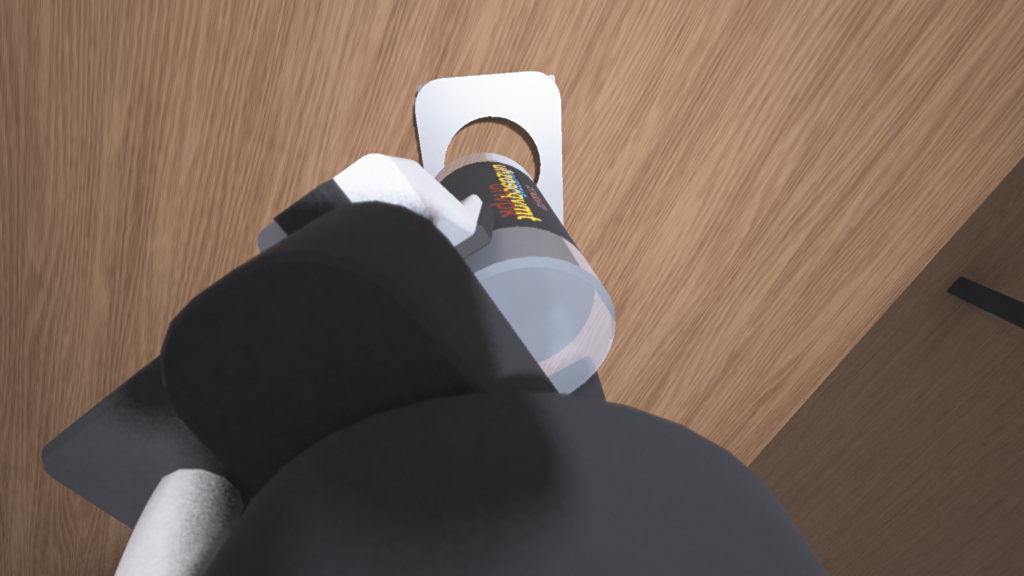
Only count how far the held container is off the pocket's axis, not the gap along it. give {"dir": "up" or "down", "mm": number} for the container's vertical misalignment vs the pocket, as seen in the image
{"dir": "down", "mm": 4.1}
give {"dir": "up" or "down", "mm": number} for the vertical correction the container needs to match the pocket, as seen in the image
{"dir": "up", "mm": 4.1}
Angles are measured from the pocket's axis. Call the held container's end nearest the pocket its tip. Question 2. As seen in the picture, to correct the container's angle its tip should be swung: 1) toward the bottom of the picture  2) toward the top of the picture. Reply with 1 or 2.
1
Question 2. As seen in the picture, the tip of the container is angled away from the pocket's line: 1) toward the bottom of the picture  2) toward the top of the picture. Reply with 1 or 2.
2
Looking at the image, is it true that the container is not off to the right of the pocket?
Yes
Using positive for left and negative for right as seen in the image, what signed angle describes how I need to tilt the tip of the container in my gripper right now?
-7°
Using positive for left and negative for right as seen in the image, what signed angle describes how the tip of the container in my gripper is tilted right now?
7°
